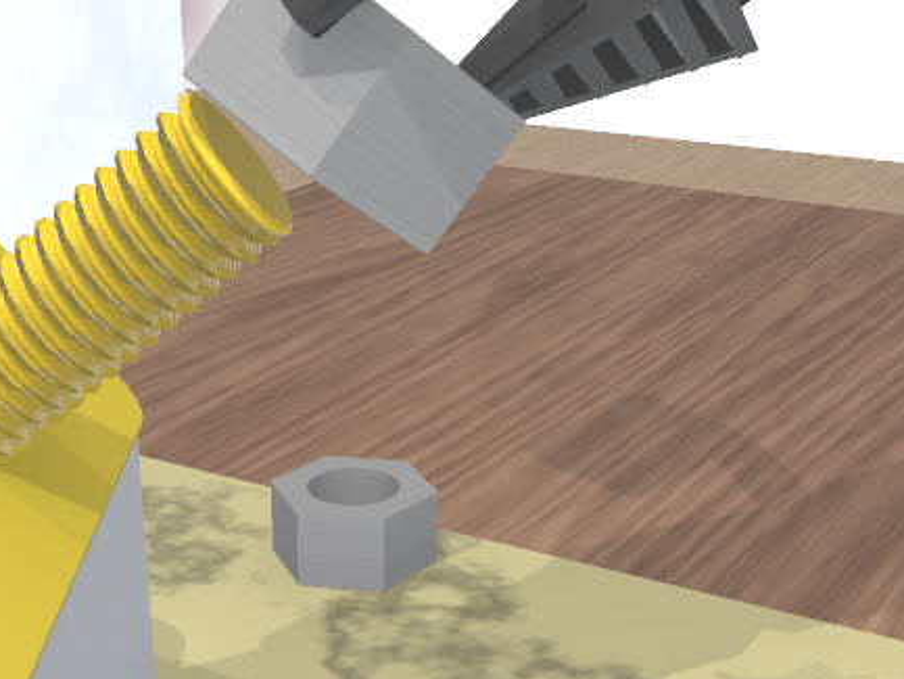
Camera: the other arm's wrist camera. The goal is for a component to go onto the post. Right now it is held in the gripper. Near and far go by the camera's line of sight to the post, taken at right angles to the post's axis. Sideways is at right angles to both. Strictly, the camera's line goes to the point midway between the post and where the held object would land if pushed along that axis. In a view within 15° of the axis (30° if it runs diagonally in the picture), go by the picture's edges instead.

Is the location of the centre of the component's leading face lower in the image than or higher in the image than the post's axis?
lower
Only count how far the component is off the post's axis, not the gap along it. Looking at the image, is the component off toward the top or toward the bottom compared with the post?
It's off toward the bottom of the image.
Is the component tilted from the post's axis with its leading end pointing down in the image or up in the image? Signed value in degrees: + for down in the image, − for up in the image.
16
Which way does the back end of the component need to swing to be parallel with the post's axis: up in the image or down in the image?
down
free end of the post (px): [242, 160]
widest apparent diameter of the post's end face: 164 px
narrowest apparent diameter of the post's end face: 34 px
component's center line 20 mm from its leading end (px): [395, 26]
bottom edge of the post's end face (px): [291, 224]
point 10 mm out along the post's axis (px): [298, 112]
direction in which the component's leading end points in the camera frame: [-0.58, 0.75, 0.31]
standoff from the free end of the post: 7 mm
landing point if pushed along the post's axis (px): [262, 192]
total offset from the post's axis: 6 mm
